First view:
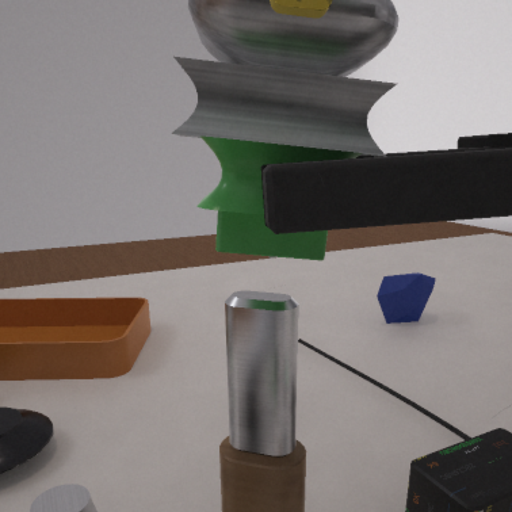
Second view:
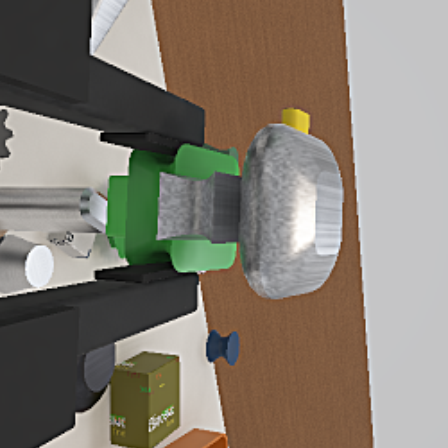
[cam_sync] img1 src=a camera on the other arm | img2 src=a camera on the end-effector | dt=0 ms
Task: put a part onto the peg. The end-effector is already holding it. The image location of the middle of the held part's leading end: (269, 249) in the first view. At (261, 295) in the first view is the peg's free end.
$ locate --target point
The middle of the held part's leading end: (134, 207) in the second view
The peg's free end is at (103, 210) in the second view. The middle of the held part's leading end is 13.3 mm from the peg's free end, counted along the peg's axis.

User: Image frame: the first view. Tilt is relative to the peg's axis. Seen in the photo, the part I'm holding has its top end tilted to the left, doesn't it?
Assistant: No

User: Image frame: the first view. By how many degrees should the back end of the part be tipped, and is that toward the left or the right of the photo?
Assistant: 5°, toward the left.

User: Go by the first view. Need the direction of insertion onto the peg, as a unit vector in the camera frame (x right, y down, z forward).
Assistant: [0.00, 0.94, 0.34]

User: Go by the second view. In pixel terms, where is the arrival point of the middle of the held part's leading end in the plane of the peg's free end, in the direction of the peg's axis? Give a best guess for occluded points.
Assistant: (99, 207)

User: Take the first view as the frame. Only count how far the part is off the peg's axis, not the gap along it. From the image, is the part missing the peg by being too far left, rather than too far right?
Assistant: No

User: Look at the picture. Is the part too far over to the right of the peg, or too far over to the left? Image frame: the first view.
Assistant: right

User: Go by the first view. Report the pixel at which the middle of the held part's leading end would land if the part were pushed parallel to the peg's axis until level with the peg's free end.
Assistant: (269, 296)

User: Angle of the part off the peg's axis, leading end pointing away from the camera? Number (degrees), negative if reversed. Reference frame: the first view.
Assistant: -1

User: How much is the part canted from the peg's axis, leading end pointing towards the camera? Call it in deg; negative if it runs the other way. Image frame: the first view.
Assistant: 1

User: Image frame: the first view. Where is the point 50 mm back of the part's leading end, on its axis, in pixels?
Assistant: (288, 43)

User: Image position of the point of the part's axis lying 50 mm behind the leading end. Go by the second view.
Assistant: (281, 212)

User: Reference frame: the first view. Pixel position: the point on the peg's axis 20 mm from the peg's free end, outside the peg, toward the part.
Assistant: (260, 224)

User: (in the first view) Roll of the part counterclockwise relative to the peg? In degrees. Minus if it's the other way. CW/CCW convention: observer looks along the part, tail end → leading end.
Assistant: 20

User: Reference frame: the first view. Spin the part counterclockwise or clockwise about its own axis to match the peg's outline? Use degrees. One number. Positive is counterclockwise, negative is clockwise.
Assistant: -20
